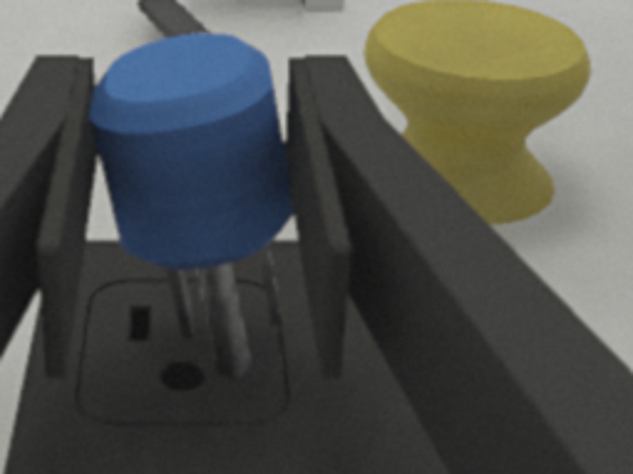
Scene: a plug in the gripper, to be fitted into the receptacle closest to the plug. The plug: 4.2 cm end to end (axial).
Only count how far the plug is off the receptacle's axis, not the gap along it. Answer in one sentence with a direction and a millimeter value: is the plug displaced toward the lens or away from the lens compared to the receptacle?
It is displaced 2.7 mm toward the lens.
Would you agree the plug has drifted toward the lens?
Yes
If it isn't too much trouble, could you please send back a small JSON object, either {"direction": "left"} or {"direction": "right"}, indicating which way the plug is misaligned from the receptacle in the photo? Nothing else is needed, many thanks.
{"direction": "right"}
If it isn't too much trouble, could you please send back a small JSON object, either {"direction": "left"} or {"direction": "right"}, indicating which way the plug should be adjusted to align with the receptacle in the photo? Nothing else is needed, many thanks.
{"direction": "left"}
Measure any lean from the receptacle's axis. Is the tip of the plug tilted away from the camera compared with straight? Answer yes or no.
no
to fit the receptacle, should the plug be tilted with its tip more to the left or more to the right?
left
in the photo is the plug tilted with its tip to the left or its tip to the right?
right
